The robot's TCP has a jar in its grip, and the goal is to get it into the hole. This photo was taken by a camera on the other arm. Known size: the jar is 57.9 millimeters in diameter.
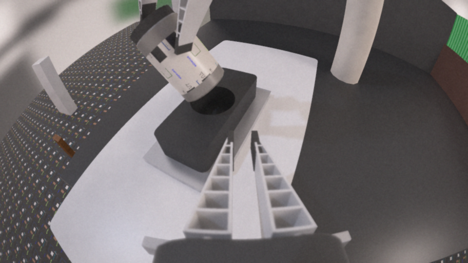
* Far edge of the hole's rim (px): (210, 86)
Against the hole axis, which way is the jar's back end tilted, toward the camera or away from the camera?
Away
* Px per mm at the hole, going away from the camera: 0.5
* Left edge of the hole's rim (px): (190, 102)
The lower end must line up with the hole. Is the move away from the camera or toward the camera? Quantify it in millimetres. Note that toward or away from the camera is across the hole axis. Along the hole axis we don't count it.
Away, 3 mm
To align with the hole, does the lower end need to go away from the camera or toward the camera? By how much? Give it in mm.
Away, 3 mm
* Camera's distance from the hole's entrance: 23.8 cm
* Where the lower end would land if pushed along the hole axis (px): (207, 101)
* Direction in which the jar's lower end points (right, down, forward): [0.56, 0.63, 0.54]
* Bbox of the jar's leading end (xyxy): [188, 71, 223, 101]
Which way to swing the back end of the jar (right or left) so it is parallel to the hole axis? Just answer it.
Right
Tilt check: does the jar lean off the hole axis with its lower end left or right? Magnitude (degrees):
Right, 31 deg
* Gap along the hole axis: 25 mm
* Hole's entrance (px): (212, 99)
